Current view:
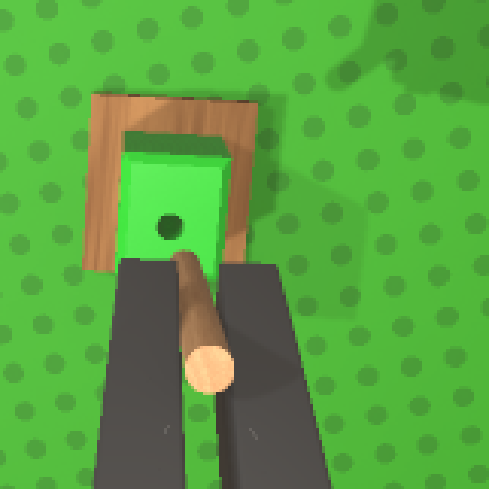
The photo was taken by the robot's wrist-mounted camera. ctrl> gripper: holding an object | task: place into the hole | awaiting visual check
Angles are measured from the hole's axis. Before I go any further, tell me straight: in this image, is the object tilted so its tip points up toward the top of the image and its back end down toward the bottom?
No
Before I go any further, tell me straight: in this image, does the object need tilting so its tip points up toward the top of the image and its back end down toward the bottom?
Yes
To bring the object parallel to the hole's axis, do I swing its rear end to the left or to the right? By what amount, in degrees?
0°
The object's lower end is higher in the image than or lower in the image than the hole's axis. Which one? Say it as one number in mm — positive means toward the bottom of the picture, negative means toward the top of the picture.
-4
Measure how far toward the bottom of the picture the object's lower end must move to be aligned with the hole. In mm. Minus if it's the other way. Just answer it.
4
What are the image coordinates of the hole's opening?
(170, 226)
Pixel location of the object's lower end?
(184, 265)
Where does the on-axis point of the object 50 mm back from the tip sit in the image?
(203, 343)
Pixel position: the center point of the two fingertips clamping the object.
(194, 308)
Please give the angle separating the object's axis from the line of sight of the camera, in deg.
11°
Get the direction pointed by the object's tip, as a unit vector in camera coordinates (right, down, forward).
[0.08, -0.13, 0.99]
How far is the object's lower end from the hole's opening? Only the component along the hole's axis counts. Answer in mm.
Can't tell exactly when looking along the axis: about 31 to 54 mm. A look from the side would help.
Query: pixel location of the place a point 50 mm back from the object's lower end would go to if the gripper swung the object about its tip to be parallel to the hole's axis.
(204, 384)
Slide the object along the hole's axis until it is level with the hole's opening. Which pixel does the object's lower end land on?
(174, 206)
